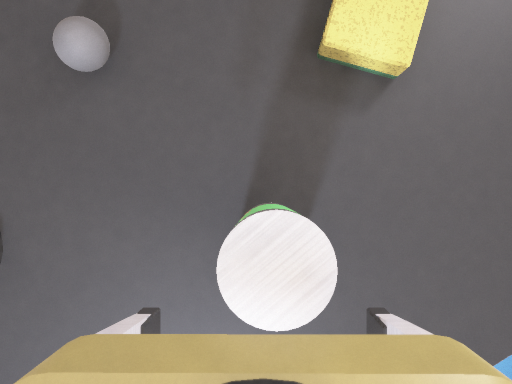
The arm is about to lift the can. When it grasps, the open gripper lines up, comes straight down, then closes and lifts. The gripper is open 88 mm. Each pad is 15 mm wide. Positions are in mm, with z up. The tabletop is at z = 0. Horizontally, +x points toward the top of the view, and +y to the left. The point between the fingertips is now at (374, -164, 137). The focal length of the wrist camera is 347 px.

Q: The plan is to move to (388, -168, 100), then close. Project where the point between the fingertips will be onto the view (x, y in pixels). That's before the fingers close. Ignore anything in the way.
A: (270, 276)

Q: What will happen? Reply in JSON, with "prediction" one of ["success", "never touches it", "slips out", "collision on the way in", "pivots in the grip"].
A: {"prediction": "success"}
